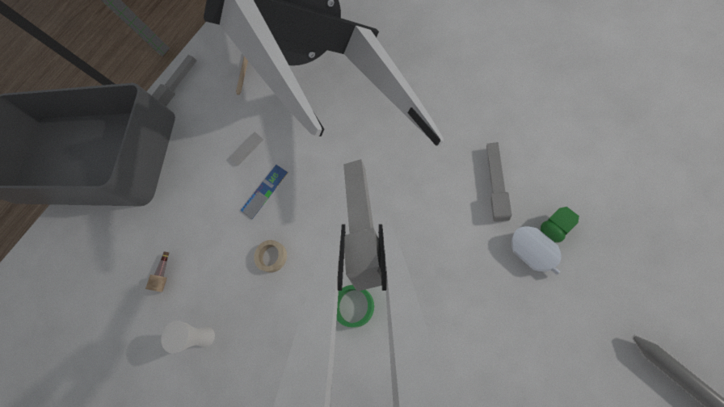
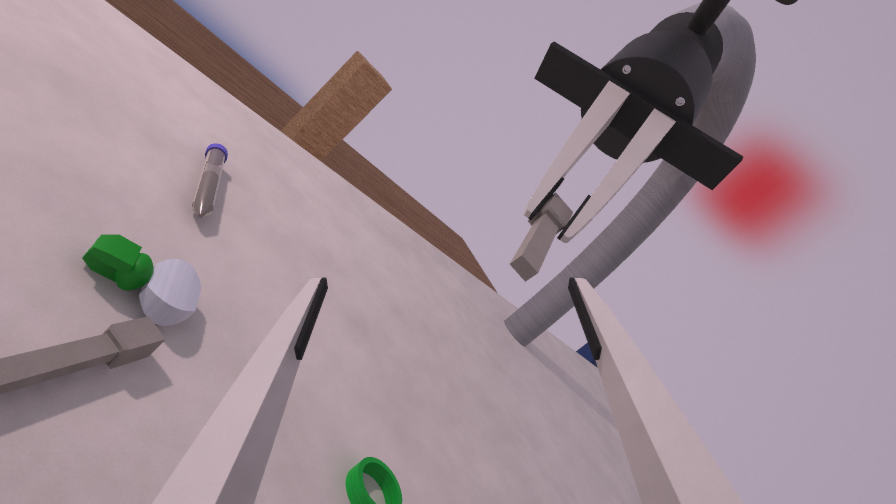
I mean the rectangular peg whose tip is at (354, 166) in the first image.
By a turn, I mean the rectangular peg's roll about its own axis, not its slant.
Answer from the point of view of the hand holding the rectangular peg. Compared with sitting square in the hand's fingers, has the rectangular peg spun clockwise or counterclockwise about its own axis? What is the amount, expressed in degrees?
counterclockwise, 17°

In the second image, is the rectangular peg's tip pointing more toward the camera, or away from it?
toward
